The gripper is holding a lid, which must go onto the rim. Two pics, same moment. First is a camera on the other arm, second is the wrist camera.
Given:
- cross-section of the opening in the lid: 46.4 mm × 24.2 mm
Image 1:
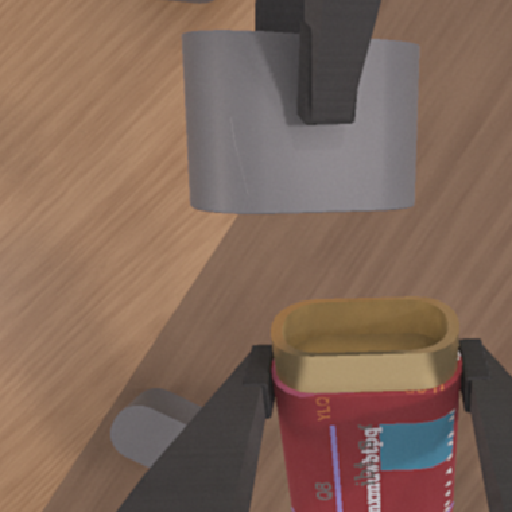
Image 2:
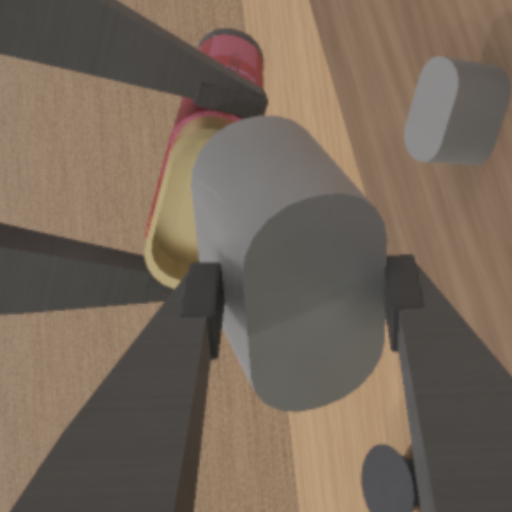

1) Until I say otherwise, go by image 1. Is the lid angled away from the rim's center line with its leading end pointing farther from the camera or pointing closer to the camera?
Closer

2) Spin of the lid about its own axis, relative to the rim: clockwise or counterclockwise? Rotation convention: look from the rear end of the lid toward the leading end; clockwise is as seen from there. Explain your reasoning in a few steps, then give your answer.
Across its leading end, its midline runs from (190, 207) to (407, 202)
Matched to the rim, that would run from (193, 202) to (417, 206)
So it's rolled about 21° counterclockwise
Answer: Counterclockwise

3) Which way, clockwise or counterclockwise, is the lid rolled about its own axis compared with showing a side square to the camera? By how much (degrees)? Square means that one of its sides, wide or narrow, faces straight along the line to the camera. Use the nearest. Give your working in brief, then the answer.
Across its leading end, its midline runs from (190, 207) to (407, 202)
Square to the camera, that would run from (191, 203) to (416, 205)
So it's rolled about 16° counterclockwise
Answer: 16° counterclockwise

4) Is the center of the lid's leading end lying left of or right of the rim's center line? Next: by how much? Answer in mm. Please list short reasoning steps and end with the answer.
Leading end at (305, 204), rim at (365, 325)
Gap along the axis ≈ 26.2 mm
Pushed straight on, it lands at (314, 298)
Its miss has a component of 48.8 px left
Scale that way ≈ 4.11 px/mm
Offset = 48.8 / 4.11 = 11.9 mm
Answer: 11.9 mm left

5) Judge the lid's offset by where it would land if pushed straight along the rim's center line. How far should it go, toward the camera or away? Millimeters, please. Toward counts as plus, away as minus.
+12.4 mm

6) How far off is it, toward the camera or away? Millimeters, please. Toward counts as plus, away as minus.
-12.4 mm

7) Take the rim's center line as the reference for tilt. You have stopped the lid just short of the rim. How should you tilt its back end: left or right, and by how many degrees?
Left, 4°

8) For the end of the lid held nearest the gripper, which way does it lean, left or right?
right
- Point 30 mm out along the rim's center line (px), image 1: (360, 212)
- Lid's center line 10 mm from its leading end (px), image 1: (305, 159)
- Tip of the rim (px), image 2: (200, 213)
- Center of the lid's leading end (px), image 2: (259, 220)
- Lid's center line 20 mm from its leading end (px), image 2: (290, 268)
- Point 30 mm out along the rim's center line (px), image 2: (192, 264)
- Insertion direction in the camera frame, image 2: [-0.07, -0.38, 0.92]
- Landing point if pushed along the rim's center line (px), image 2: (259, 179)

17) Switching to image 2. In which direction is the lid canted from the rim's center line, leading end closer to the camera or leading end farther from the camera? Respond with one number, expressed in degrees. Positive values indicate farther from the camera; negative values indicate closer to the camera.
-7
